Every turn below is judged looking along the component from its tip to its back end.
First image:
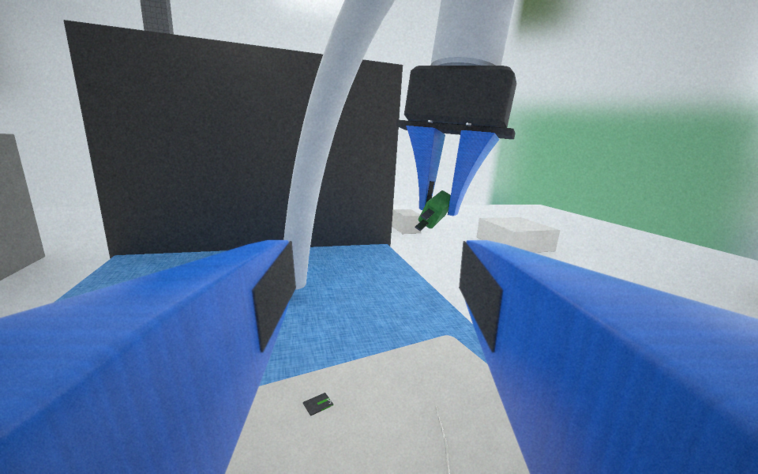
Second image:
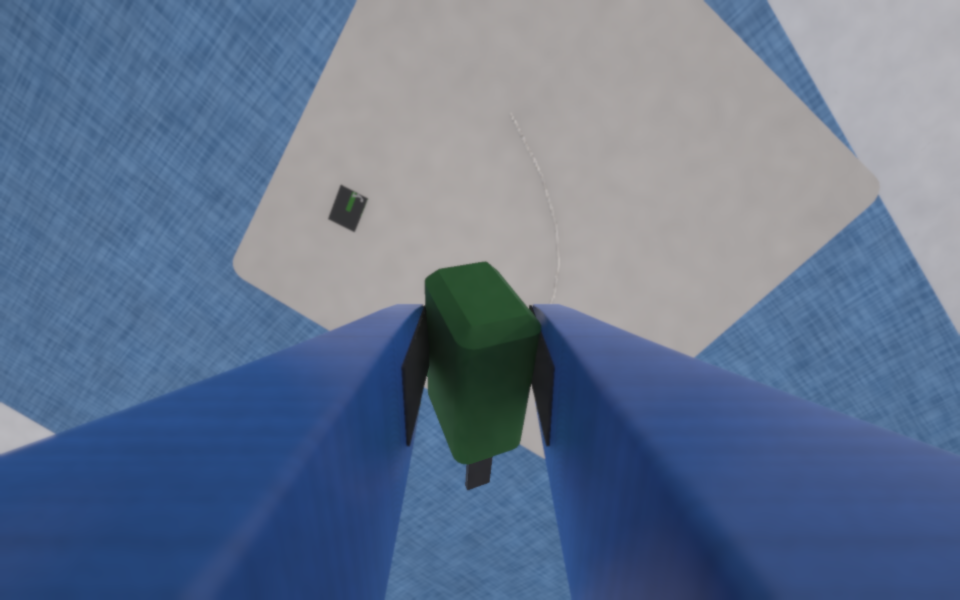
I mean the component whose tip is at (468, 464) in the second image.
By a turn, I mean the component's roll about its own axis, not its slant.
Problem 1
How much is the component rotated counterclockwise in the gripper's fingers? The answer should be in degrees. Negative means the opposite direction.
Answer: -22

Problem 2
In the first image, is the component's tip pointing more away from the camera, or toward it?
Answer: toward
